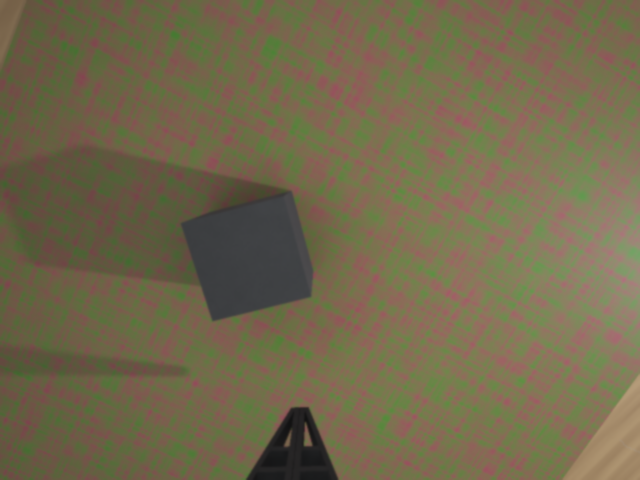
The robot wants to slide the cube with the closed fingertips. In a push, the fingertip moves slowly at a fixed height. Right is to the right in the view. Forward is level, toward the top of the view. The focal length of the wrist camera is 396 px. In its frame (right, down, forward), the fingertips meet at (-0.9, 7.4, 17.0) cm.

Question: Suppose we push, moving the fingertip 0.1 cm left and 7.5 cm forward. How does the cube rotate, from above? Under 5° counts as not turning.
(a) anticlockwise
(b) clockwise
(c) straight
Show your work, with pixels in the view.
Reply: The push goes from (300, 412) to (296, 240).
In the view, it goes mostly up.
The center of mass is at (255, 250). Projected to the push's height, it's at (252, 254).
The push's line passes right of the center of mass.
Pushing up, right of the center of mass, turns it counterclockwise.
Answer: a
